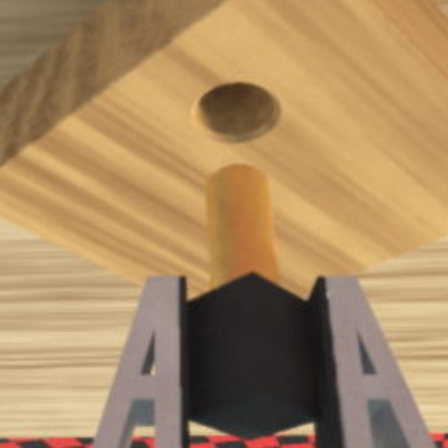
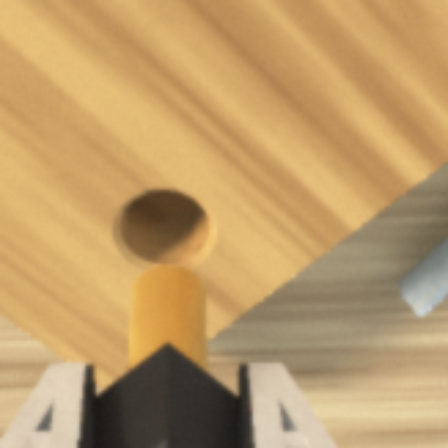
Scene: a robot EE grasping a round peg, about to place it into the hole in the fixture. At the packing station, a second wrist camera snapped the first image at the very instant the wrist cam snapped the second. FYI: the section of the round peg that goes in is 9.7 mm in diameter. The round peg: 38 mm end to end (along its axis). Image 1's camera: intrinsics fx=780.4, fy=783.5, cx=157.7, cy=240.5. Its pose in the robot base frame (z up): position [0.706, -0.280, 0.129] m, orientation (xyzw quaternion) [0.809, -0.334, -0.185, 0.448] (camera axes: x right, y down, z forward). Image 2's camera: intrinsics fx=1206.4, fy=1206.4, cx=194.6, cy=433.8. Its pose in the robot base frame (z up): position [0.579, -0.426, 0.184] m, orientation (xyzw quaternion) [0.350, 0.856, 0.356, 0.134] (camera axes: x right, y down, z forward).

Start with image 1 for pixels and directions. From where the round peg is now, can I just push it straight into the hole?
Yes. It's lined up and straight, so push it straight in.
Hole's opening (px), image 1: (235, 114)
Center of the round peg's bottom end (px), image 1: (236, 178)
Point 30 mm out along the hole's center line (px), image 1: (246, 278)
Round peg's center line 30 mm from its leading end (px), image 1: (251, 363)
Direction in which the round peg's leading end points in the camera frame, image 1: [-0.01, -0.85, 0.53]
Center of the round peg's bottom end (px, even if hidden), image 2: (169, 288)
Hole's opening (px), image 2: (165, 232)
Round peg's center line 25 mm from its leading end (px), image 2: (167, 420)
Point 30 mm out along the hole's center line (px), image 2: (165, 376)
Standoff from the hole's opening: 12.7 mm
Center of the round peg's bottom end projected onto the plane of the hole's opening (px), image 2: (168, 232)
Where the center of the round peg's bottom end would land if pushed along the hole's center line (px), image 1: (232, 114)
